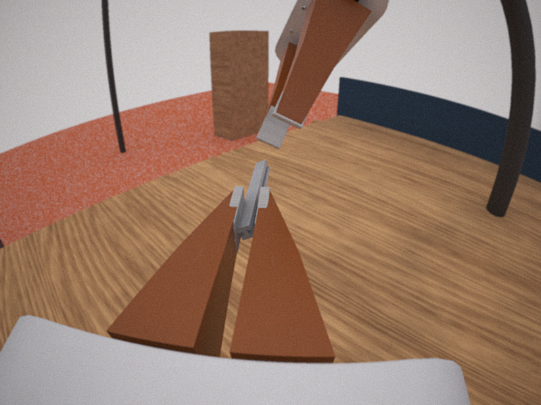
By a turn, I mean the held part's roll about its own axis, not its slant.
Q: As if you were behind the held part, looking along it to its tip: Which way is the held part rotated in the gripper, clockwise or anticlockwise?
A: Anticlockwise
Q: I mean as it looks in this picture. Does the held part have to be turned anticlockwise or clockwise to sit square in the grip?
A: Clockwise
